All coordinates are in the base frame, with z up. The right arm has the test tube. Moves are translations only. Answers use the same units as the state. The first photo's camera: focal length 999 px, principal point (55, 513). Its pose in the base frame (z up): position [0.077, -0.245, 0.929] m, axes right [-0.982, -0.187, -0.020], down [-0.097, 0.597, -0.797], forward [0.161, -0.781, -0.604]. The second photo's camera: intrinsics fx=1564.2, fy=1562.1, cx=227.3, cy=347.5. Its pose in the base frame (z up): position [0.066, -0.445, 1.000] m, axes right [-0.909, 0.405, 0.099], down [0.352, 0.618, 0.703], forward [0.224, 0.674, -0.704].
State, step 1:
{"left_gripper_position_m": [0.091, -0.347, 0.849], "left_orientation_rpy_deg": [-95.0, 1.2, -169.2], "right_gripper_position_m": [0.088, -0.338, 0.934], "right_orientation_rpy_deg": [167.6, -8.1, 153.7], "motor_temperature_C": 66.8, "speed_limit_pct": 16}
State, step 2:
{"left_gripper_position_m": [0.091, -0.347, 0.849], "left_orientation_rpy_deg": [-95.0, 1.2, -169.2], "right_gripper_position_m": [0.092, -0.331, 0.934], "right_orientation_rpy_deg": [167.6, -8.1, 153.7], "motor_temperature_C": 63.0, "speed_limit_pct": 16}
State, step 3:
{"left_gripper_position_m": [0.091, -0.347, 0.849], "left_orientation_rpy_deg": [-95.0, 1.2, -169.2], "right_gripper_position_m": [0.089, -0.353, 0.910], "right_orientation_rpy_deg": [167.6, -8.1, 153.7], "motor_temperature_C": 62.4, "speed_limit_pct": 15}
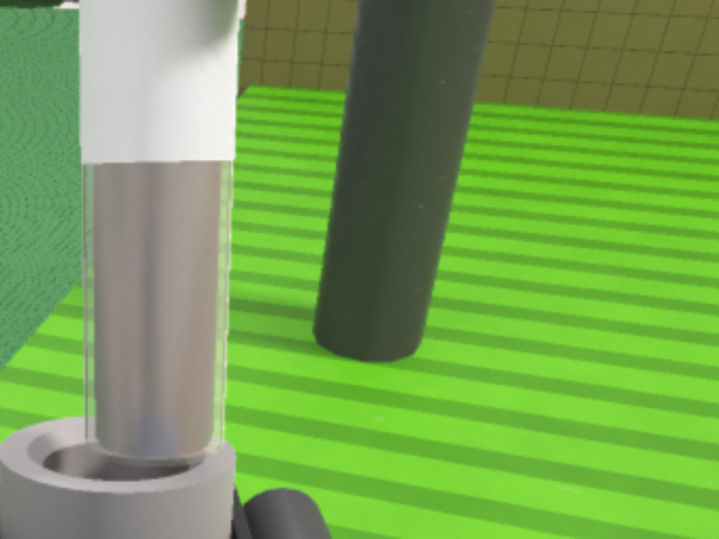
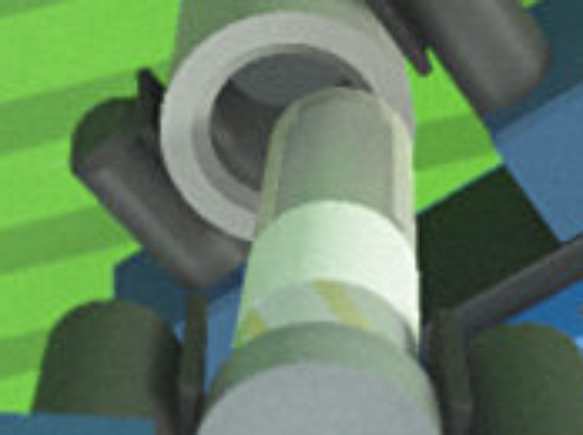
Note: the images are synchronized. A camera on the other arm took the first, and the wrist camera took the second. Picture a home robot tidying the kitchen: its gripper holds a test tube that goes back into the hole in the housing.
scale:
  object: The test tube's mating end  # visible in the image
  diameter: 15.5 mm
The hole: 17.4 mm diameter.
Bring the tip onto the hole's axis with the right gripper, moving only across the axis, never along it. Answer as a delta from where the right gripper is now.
[0.005, -0.004, -0.001]

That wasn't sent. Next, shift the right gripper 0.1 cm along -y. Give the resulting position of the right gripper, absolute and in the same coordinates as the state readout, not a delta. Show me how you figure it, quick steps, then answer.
Now at [0.089, -0.353, 0.910]
Move by [0.000, -0.001, 0.000]
x: 0.089 + 0.000 = 0.089
y: -0.353 - 0.001 = -0.354
z: 0.910 + 0.000 = 0.910
Answer: [0.089, -0.354, 0.910]
